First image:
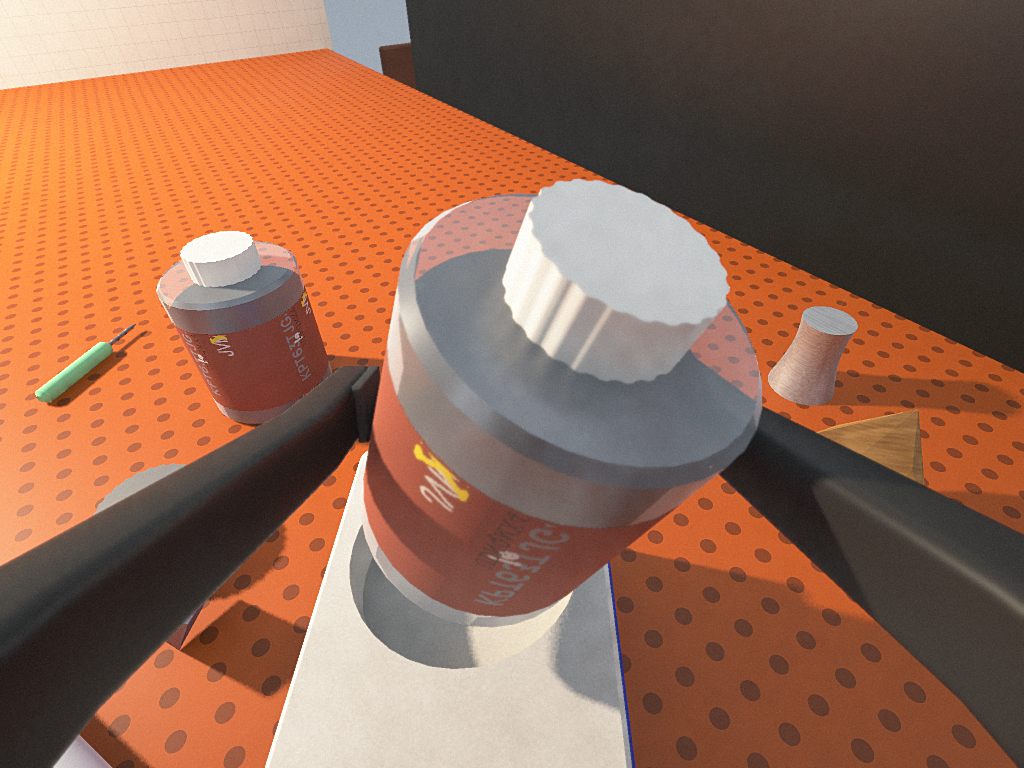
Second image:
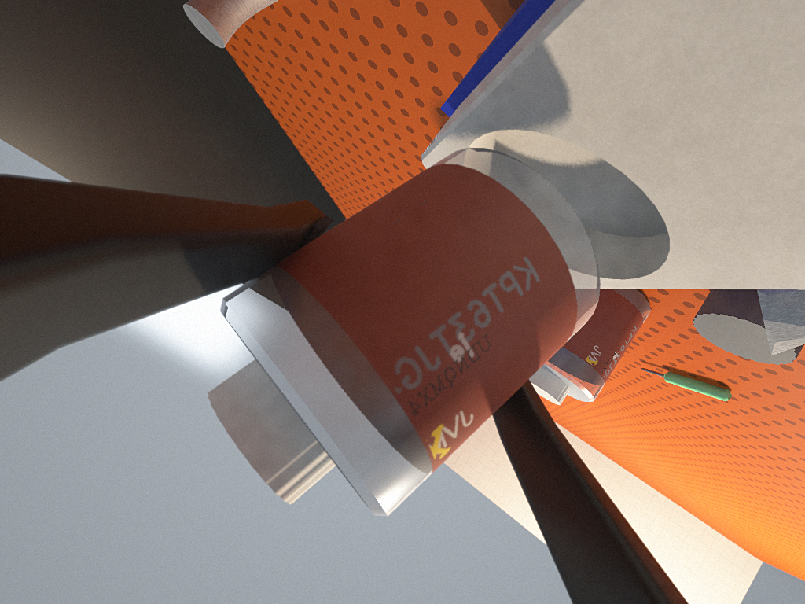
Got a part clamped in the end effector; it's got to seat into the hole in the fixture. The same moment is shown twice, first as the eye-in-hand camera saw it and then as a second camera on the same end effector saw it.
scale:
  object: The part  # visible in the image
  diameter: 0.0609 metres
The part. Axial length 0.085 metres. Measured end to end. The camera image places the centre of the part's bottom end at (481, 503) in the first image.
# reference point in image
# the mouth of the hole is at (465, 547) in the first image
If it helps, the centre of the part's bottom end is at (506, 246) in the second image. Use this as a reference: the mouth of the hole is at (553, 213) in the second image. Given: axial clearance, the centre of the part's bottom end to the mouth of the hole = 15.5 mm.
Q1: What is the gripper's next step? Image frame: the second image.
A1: Tilt the part's back end 14° right and 15° away from the camera, pivoting on its leading end. Move the part 5.9 mm right and 1.4 mm towards the camera. Then slide it straight in.
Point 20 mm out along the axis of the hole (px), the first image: (459, 504)
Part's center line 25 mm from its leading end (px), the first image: (508, 456)
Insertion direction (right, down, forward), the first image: [0.02, 0.75, 0.67]
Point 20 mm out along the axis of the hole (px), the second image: (515, 268)
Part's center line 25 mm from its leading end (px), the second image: (444, 294)
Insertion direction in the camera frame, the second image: [0.58, -0.80, 0.12]
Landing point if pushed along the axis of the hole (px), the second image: (535, 204)
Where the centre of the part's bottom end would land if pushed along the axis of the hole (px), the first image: (484, 536)
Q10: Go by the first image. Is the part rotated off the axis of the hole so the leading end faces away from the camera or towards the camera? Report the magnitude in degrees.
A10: 13° away
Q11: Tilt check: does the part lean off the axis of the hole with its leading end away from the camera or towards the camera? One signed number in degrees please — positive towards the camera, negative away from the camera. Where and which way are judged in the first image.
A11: -13
